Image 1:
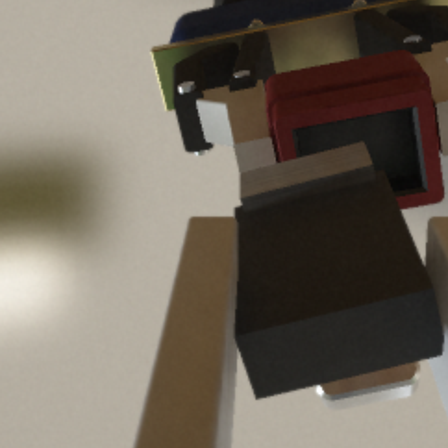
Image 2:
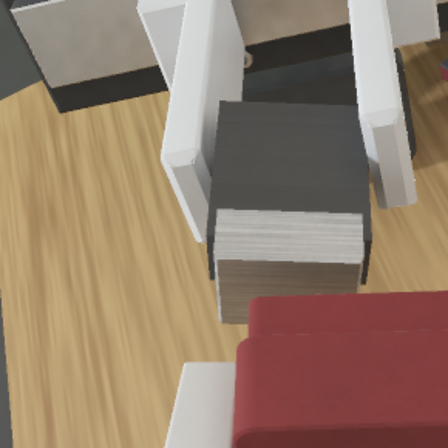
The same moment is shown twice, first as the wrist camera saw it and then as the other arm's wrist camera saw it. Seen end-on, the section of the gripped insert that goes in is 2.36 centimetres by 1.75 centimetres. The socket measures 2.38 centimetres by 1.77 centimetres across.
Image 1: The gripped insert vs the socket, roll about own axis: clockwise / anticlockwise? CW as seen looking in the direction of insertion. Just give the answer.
anticlockwise

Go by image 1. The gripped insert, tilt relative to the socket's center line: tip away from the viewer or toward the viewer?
toward

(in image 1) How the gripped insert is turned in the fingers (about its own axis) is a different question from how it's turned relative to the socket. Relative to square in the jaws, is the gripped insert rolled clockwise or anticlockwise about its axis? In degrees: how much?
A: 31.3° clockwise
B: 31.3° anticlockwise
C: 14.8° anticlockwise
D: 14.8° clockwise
C

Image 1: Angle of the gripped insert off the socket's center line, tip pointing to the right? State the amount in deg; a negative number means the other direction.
-1.3

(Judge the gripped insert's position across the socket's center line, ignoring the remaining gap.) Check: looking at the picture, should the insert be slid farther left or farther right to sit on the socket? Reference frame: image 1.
Farther right

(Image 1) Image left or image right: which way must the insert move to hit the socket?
Image right
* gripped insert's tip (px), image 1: (311, 195)
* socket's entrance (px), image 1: (360, 160)
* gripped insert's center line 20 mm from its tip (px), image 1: (324, 254)
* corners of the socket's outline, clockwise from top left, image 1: (295, 132), (413, 110), (424, 188), (311, 209)
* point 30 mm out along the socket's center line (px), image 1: (384, 235)
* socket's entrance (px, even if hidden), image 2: (358, 347)
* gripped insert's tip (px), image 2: (287, 295)
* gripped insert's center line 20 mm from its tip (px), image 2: (290, 208)
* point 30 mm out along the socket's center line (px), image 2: (349, 215)
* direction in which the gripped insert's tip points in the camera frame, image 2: [0.00, 0.82, -0.58]
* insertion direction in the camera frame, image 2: [0.03, 0.79, -0.61]
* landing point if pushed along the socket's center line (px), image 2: (288, 351)
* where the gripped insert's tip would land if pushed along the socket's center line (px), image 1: (308, 168)
